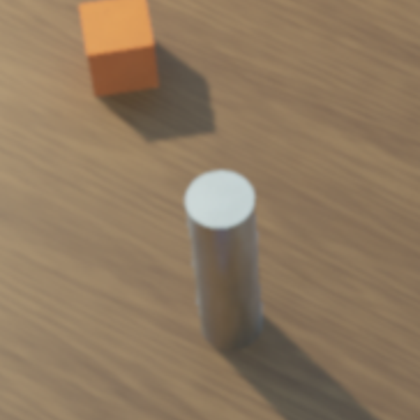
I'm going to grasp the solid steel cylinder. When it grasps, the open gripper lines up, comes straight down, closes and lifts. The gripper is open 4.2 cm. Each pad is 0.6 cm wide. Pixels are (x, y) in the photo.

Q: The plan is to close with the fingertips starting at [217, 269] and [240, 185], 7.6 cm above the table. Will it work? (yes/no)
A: yes
